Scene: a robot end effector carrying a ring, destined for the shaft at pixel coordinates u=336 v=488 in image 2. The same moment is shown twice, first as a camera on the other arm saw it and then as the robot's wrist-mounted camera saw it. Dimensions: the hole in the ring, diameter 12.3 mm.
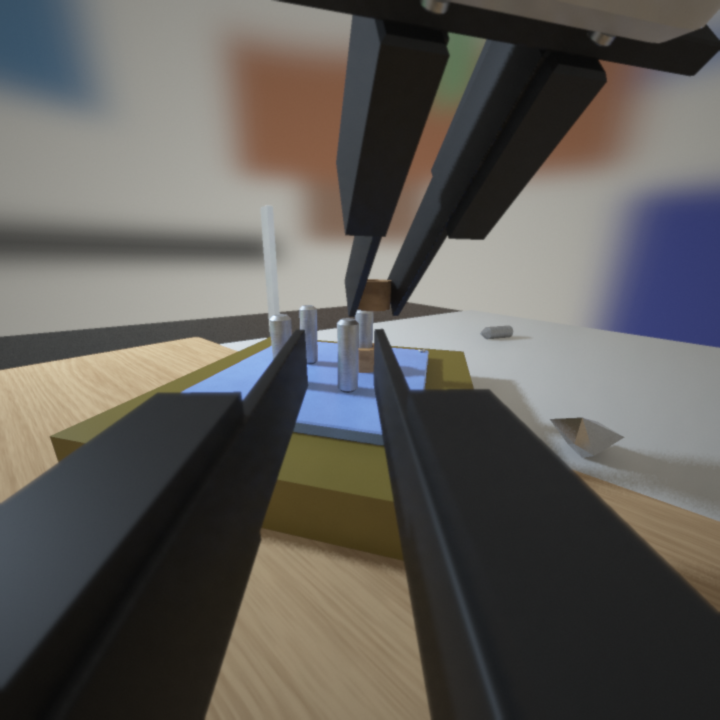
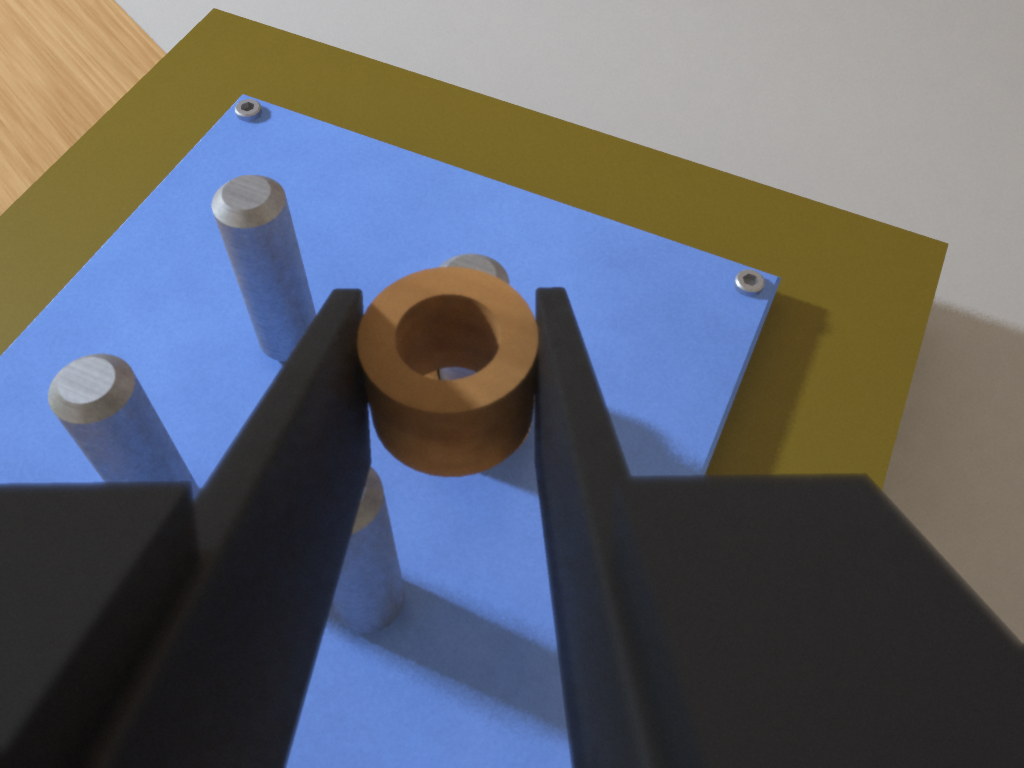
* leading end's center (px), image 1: (371, 308)
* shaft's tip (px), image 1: (348, 319)
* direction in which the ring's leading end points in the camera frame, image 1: [-0.02, 0.95, 0.31]
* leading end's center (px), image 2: (452, 406)
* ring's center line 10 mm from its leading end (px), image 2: (449, 362)
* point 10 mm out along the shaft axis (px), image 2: (324, 449)
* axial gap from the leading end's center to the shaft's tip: 4.0 mm
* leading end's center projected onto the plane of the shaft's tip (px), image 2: (453, 422)
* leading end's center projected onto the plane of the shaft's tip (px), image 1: (371, 315)
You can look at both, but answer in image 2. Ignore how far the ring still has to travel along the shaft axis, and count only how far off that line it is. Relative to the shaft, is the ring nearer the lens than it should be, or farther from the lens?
Farther
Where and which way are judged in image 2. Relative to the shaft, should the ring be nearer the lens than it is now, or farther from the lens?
Nearer
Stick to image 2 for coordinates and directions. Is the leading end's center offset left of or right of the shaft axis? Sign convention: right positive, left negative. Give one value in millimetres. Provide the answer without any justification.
16.4
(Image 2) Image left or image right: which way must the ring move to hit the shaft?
Image left
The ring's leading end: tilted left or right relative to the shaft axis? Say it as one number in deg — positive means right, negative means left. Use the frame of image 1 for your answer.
0.0
